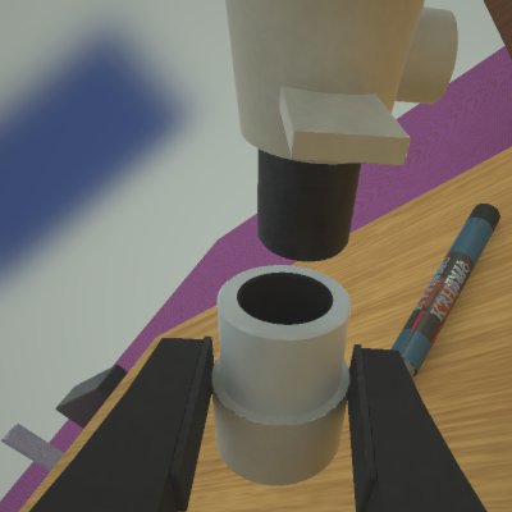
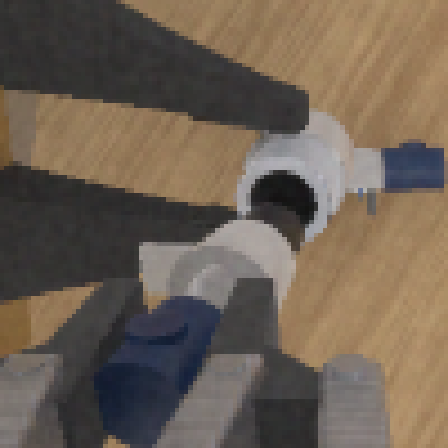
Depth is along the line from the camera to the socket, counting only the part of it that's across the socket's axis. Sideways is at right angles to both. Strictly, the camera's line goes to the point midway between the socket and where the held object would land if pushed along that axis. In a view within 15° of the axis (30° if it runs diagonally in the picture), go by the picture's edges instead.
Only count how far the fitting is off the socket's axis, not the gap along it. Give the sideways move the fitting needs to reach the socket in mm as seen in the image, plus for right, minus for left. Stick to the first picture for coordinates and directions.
-2 mm

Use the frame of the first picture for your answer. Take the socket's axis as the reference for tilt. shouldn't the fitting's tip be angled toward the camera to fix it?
yes

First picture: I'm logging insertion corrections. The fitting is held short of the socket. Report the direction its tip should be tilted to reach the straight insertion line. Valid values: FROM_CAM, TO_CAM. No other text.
TO_CAM
